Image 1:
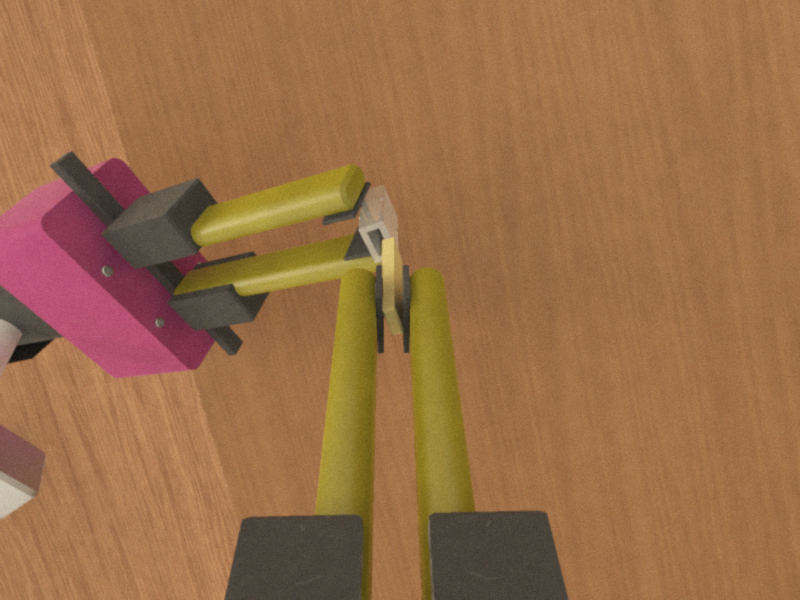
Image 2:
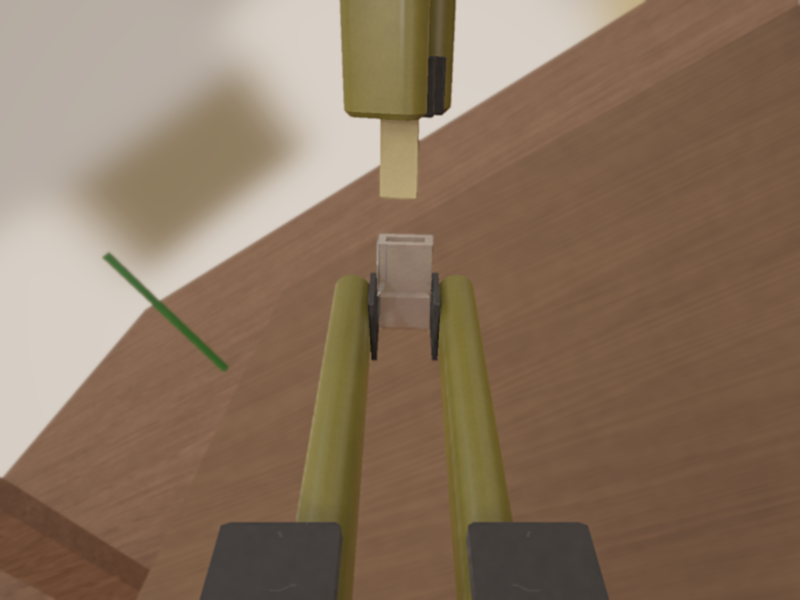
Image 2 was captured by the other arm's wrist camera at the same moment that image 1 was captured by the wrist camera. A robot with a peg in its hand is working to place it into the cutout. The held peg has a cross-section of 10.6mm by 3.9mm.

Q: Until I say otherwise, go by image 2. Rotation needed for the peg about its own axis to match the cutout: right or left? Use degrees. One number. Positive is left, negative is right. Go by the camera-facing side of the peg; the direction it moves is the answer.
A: -5
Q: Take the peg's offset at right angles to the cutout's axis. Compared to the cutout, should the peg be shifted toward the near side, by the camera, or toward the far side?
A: Toward the near side, 6.2 mm.
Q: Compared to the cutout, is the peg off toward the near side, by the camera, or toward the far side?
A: Toward the far side, 6.2 mm.
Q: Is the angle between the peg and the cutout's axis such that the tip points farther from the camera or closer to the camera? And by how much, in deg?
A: 0°
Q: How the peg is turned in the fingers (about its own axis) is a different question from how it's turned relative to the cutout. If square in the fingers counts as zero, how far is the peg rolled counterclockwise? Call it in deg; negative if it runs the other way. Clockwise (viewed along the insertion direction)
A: 16
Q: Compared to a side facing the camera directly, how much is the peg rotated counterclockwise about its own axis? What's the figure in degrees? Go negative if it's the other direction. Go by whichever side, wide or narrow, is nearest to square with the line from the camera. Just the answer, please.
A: -8
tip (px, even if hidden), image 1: [392, 250]
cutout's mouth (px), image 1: [379, 242]
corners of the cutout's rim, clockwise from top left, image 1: [366, 232], [379, 228], [390, 252], [378, 256]
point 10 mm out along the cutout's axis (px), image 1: [378, 259]
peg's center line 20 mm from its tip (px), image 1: [392, 287]
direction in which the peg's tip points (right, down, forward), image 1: [-0.02, -0.66, 0.75]
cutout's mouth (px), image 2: [405, 239]
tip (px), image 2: [398, 197]
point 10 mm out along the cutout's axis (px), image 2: [405, 205]
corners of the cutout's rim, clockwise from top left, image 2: [386, 236], [425, 237], [424, 242], [385, 241]
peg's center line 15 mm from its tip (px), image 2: [399, 145]
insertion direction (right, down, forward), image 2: [-0.01, 0.90, 0.44]
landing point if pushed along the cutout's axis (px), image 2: [398, 232]
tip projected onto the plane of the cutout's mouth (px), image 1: [392, 232]
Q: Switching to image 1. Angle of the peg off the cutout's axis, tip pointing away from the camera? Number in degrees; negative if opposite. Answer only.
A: 0
